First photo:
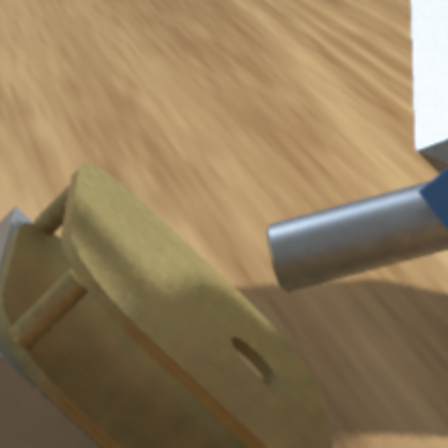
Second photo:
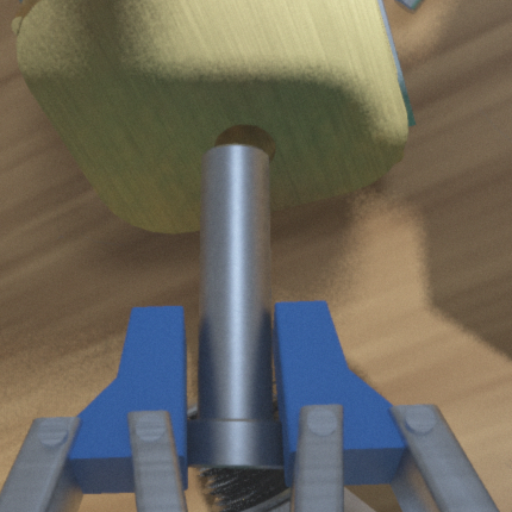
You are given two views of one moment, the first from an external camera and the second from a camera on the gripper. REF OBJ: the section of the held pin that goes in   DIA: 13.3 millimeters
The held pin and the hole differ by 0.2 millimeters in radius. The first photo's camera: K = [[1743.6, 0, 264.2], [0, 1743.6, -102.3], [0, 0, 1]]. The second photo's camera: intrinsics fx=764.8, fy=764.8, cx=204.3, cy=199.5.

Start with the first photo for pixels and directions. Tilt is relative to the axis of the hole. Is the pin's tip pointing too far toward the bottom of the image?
No

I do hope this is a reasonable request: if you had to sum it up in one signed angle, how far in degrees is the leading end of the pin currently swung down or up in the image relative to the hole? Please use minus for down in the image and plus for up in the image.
+29°

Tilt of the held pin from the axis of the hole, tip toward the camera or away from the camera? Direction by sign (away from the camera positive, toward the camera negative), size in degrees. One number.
0
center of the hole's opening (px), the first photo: [256, 363]
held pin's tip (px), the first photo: [275, 258]
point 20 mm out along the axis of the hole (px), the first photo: [330, 290]
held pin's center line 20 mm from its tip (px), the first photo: [375, 232]
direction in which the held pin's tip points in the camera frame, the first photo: [-0.95, 0.28, 0.12]
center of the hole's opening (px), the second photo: [244, 149]
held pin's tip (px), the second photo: [235, 155]
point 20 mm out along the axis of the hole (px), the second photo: [242, 210]
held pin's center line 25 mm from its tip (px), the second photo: [235, 280]
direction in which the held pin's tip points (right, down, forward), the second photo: [0.01, -0.94, 0.33]
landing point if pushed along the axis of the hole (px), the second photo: [237, 106]
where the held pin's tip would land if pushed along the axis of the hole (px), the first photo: [214, 319]

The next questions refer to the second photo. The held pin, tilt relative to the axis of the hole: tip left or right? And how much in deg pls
2° left

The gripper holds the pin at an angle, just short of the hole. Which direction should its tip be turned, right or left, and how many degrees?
Right, 2 degrees
